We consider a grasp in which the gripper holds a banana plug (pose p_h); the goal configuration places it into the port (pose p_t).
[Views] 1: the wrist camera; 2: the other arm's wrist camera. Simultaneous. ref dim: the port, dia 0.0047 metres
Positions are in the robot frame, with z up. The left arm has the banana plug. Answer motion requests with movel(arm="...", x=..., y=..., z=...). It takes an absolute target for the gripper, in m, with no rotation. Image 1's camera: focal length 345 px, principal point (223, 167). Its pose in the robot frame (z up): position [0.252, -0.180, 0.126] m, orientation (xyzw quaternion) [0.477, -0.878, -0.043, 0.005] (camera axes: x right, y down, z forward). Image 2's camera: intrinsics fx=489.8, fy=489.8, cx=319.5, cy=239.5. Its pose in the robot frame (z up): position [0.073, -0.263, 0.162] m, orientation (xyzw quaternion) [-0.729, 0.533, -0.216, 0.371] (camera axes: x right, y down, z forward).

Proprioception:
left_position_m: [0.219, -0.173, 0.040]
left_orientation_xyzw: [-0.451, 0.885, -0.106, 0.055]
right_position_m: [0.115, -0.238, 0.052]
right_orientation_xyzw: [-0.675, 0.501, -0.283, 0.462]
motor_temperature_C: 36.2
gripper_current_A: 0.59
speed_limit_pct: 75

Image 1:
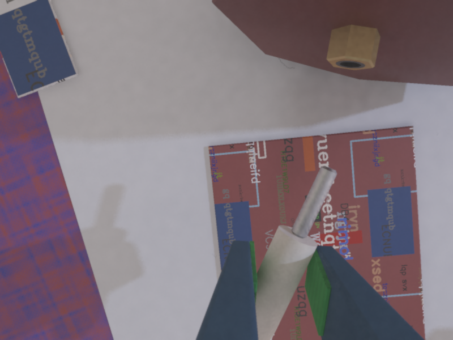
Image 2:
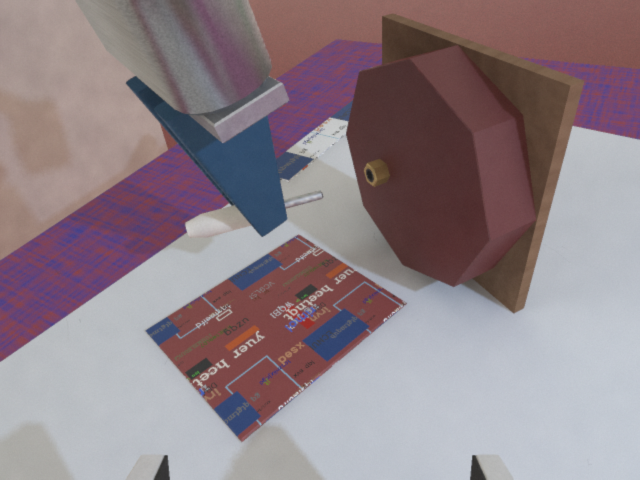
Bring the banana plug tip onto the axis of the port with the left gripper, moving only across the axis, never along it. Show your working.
Now at [0.219, -0.173, 0.040]
Move by [0.000, 0.000, 0.001]
x: 0.219 + 0.000 = 0.219
y: -0.173 + 0.000 = -0.173
z: 0.040 + 0.001 = 0.041
=> movel(arm="left", x=0.219, y=-0.173, z=0.041)

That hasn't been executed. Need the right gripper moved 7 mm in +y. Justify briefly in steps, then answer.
Now at [0.115, -0.238, 0.052]
Move by [0.000, 0.007, 0.000]
x: 0.115 + 0.000 = 0.115
y: -0.238 + 0.007 = -0.231
z: 0.052 + 0.000 = 0.052
=> movel(arm="right", x=0.115, y=-0.231, z=0.052)

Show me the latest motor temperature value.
36.2 C
